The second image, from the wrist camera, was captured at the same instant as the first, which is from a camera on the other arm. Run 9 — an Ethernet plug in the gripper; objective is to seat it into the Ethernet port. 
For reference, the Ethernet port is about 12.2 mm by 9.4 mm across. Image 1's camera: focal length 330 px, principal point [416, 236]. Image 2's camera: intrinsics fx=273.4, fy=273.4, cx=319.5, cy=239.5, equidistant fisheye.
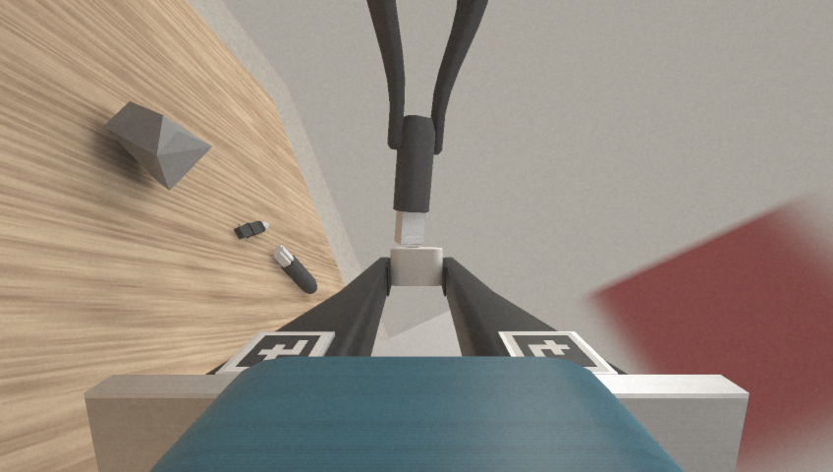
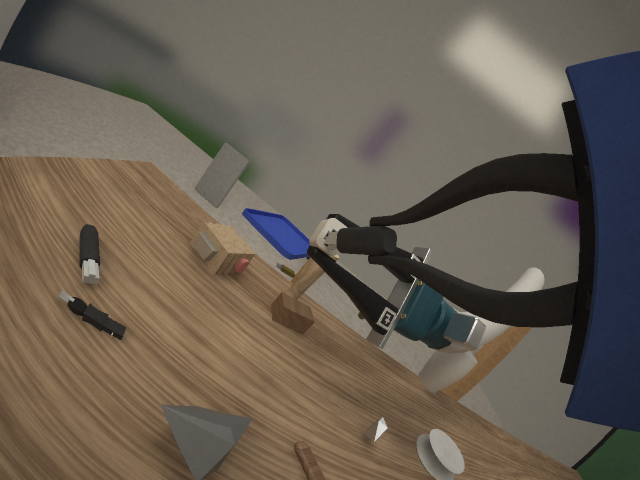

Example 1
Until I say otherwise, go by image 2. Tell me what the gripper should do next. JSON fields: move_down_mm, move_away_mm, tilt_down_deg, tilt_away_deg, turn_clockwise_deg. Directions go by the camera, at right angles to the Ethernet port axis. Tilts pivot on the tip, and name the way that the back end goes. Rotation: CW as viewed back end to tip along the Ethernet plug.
{"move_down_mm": -0.8, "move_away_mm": 1.9, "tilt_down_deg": -2, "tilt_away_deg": -10, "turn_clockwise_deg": 30}
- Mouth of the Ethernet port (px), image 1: [412, 247]
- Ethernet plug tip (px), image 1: [408, 243]
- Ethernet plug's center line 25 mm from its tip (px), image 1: [412, 189]
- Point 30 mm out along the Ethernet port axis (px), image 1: [412, 183]
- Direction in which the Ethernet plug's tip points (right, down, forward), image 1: [-0.08, 0.99, 0.15]
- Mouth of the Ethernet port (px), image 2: [333, 239]
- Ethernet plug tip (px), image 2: [331, 240]
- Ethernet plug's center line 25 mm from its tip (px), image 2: [354, 240]
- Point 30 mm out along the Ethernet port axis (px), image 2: [352, 238]
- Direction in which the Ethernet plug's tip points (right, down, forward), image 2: [-0.51, 0.00, 0.86]
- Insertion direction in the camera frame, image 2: [-0.34, 0.03, 0.94]
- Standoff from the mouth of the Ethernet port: 2.1 mm
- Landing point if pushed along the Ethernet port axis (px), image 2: [330, 240]
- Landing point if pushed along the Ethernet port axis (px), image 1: [408, 247]
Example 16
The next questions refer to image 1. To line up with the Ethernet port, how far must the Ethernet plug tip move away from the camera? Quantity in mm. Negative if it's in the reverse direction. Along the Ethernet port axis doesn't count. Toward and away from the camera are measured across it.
-1.0
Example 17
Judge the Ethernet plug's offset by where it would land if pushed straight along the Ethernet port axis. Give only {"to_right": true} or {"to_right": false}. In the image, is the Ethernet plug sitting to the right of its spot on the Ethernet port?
{"to_right": false}
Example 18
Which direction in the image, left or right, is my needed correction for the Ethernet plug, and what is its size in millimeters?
Right, 1.8 mm
